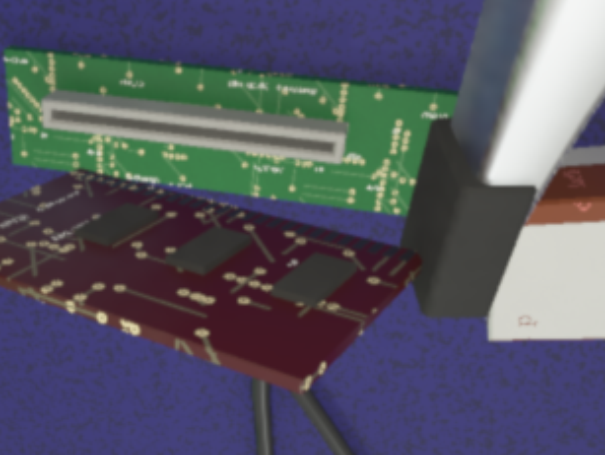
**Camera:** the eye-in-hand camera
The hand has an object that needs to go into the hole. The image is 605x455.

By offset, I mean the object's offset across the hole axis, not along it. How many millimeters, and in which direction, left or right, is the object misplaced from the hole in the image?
17.7 mm, right
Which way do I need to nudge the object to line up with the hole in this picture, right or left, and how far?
Left, 17.7 mm
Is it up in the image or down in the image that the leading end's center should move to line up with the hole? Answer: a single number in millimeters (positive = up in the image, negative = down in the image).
-4.3
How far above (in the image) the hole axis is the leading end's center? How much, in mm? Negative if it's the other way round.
4.3
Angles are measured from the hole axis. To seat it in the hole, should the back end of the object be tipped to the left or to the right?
right
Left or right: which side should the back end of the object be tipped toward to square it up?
Right
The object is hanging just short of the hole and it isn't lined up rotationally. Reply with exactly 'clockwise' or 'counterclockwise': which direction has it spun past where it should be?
counterclockwise
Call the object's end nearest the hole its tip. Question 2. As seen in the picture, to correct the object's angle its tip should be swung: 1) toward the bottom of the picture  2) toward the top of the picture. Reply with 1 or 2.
2
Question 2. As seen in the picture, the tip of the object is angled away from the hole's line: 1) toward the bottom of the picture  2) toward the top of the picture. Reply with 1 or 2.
1
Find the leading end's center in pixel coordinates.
(234,210)
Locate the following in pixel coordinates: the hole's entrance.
(186,131)
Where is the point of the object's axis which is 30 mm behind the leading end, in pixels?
(101,291)
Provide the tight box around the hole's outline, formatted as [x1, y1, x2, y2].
[51, 110, 331, 153]
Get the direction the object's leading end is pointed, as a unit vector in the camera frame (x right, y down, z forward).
[0.57, -0.43, 0.71]
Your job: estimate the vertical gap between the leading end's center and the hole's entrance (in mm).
43.9 mm
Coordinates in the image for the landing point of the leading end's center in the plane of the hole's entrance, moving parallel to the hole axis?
(281,116)
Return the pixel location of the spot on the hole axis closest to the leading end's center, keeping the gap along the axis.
(114,225)
